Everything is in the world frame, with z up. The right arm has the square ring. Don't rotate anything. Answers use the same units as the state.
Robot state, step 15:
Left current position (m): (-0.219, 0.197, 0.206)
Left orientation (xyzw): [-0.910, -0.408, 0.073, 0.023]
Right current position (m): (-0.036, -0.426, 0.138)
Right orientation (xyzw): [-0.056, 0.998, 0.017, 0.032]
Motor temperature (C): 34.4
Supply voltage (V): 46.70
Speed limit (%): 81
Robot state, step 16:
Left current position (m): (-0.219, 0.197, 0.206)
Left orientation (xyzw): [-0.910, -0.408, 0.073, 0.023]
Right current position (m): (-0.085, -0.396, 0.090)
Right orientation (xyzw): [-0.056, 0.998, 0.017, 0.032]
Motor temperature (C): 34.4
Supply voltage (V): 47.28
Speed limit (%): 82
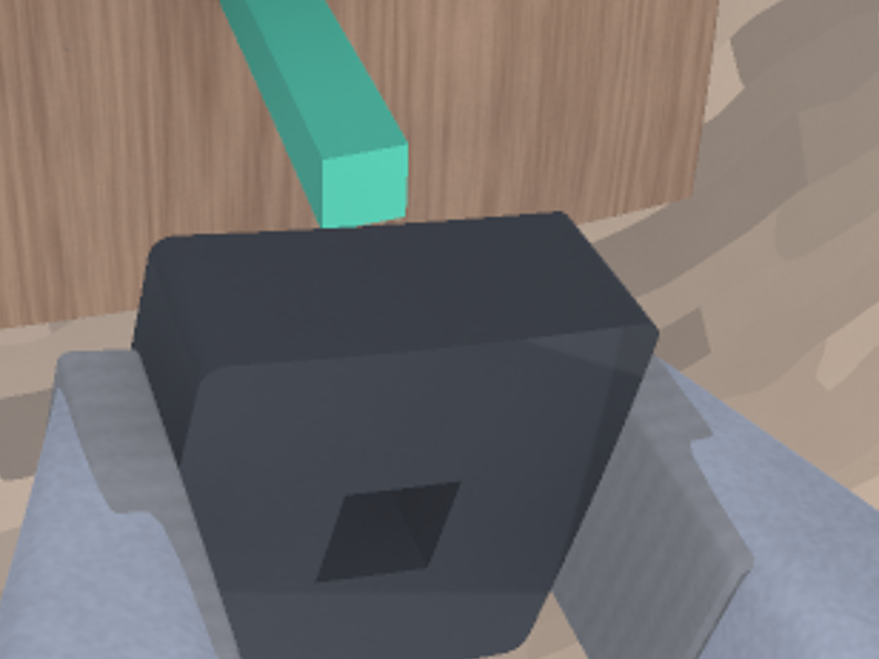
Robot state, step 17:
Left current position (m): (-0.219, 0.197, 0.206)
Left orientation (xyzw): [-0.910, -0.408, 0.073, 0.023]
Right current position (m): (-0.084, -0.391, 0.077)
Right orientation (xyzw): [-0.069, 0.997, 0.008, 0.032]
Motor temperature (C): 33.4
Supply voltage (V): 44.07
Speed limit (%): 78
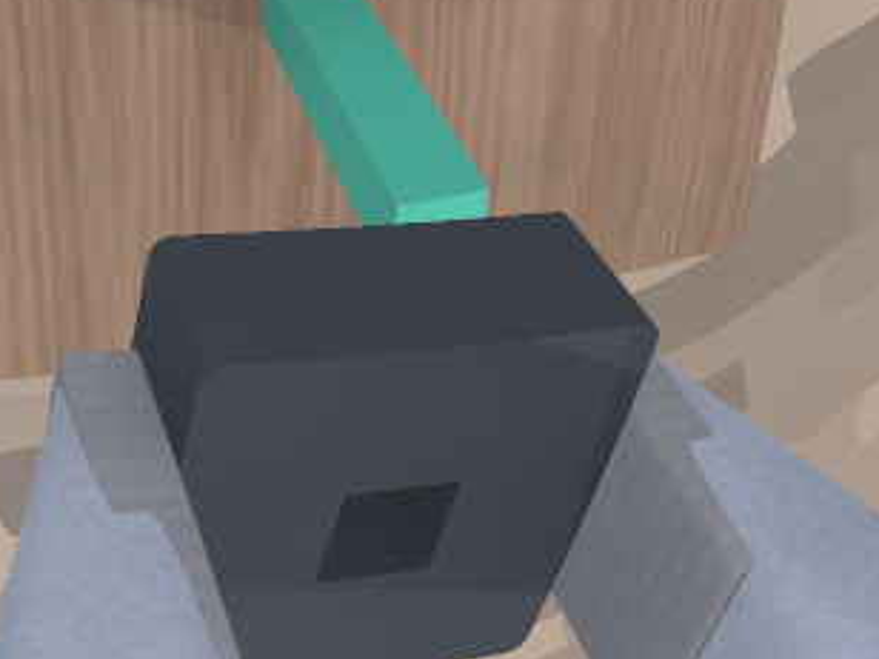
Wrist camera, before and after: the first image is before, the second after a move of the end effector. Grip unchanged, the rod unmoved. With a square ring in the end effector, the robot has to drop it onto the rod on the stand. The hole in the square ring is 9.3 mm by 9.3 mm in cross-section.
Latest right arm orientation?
[-0.069, 0.997, 0.008, 0.032]

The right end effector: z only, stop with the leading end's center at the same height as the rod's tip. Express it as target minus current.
(0.000, 0.000, -0.016)
